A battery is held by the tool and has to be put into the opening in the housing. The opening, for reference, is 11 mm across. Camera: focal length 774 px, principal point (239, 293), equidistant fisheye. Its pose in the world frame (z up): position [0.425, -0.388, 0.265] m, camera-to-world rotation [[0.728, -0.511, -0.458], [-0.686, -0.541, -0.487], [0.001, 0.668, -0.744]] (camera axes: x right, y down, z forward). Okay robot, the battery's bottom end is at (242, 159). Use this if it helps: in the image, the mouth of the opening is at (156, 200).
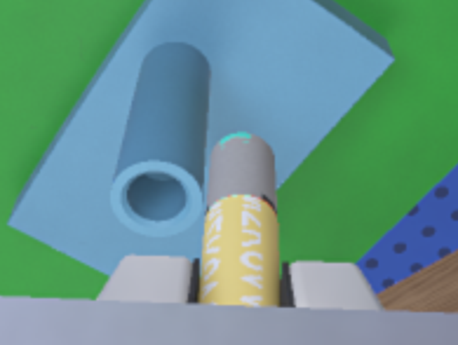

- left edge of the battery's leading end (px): (211, 156)
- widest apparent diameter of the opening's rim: 60 px
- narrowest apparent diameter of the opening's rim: 49 px
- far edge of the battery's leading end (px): (239, 185)
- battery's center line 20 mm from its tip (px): (241, 232)
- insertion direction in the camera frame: [0.00, -0.67, 0.74]
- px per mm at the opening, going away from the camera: 4.5
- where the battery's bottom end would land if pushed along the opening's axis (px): (242, 138)
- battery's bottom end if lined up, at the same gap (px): (152, 222)
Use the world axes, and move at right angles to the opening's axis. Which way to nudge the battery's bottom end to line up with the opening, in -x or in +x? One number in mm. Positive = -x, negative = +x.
20.1
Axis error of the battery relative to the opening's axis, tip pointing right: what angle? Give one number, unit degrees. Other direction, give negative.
1
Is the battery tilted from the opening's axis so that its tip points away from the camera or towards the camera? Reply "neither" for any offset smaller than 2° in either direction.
neither
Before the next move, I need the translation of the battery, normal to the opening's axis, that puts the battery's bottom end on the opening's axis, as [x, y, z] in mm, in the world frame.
[-20.1, 1.3, 0.0]
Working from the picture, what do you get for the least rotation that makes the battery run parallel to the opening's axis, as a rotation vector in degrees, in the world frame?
[1, 0, 0]
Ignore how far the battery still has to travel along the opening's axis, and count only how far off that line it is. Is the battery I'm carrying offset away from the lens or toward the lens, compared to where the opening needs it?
It's offset toward the lens.
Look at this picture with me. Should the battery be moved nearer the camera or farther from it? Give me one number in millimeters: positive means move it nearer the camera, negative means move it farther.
-14.2 mm
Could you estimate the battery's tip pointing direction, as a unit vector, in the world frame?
[0.00, -0.02, -1.00]
